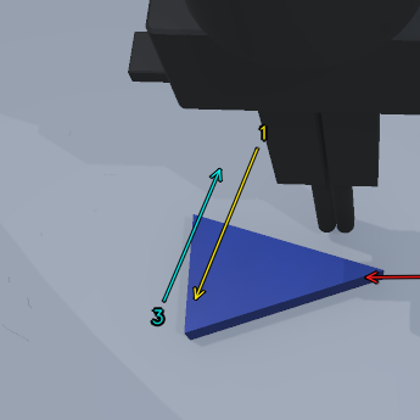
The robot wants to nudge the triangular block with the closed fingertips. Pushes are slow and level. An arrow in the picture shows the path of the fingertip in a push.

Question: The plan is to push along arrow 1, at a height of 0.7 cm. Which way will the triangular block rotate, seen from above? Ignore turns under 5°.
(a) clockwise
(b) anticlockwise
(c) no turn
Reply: b
